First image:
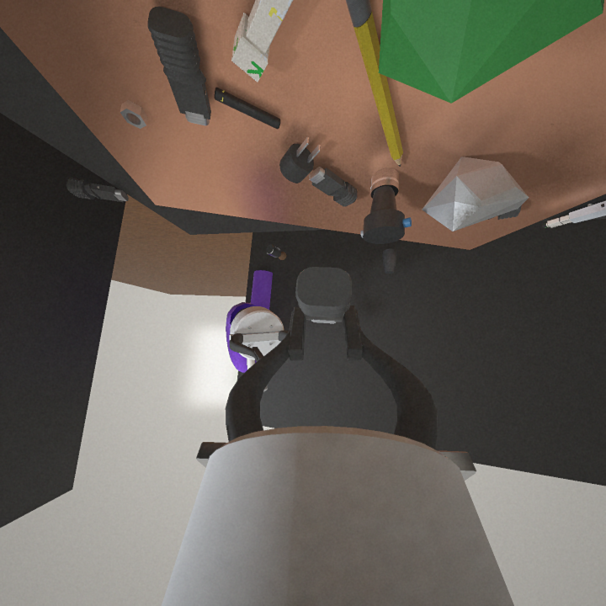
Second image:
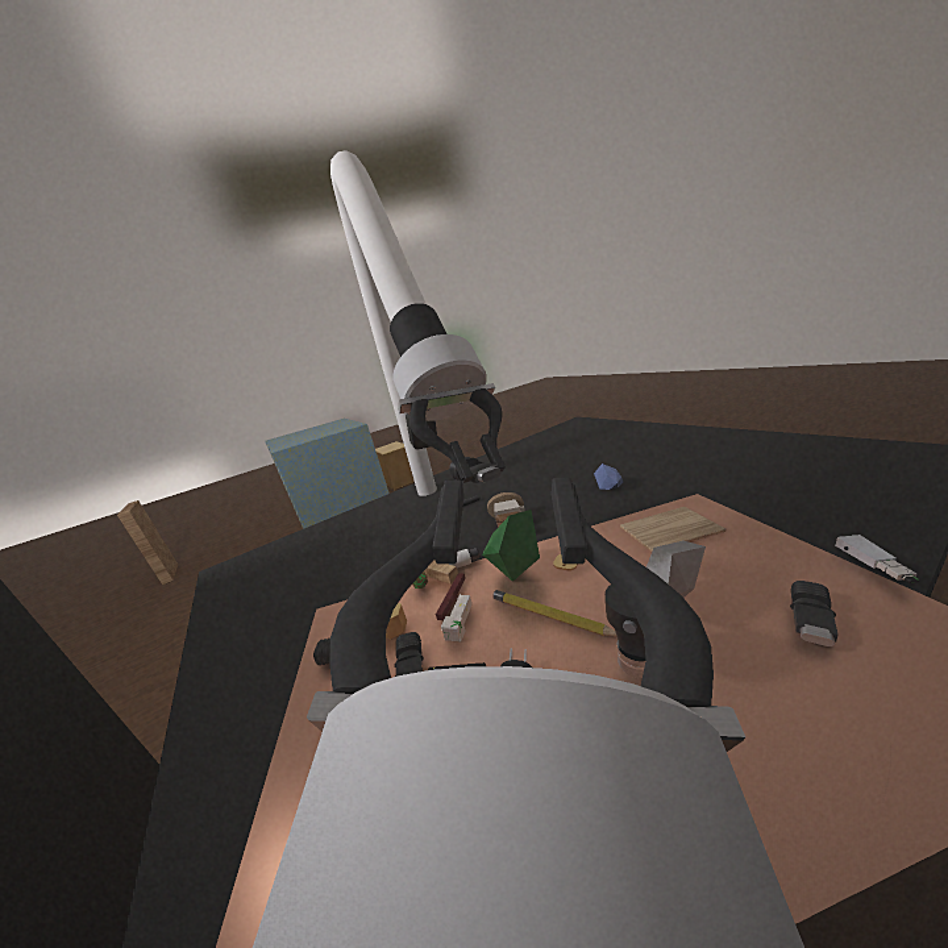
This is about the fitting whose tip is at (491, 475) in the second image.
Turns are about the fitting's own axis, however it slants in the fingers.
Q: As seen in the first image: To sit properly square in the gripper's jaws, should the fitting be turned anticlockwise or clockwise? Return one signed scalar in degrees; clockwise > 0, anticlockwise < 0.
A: -4.7
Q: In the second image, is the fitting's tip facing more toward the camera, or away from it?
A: toward
